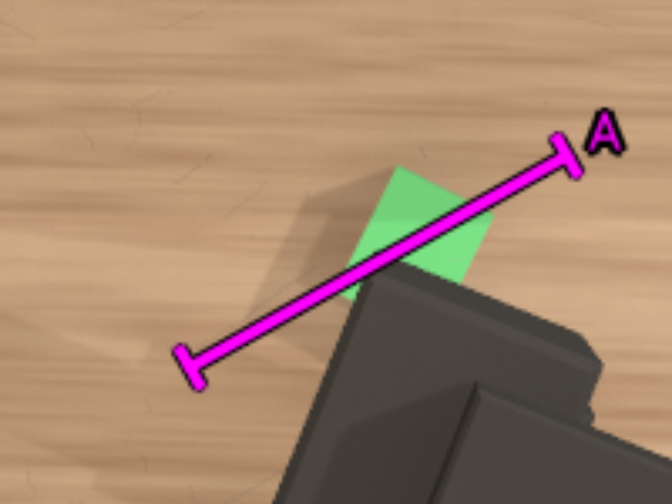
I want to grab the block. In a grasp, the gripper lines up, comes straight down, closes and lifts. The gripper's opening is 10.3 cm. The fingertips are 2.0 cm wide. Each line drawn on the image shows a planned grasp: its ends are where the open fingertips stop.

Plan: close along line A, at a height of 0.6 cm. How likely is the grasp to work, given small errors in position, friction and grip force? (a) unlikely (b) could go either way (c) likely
c
